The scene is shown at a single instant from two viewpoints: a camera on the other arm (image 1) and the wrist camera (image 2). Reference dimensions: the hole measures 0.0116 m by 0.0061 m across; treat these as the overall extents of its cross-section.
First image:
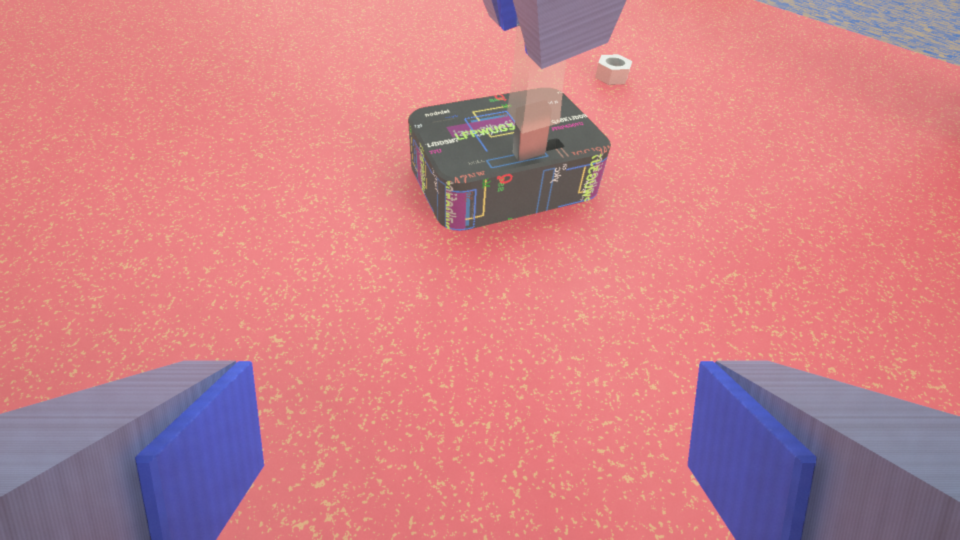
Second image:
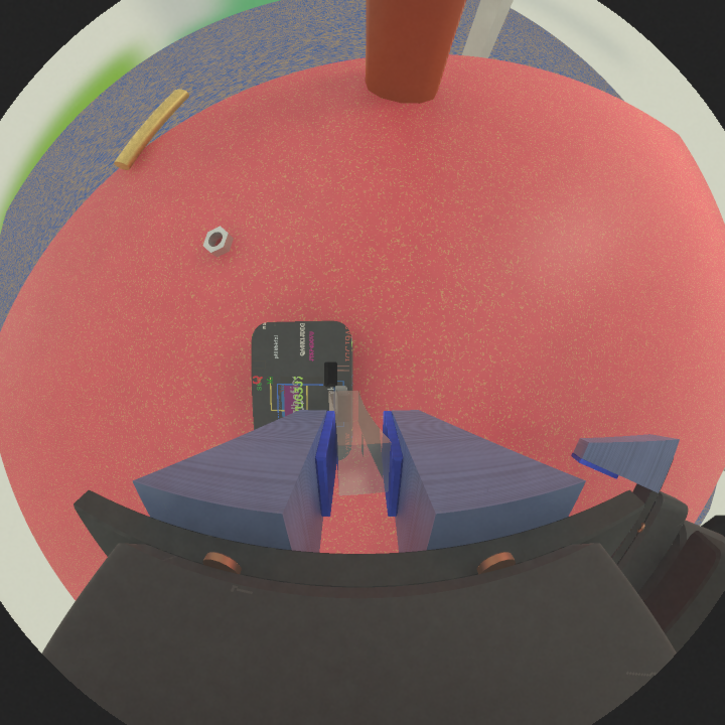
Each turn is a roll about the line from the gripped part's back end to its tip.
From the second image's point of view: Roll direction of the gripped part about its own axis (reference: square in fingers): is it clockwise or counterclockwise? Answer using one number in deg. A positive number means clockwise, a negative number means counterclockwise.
0
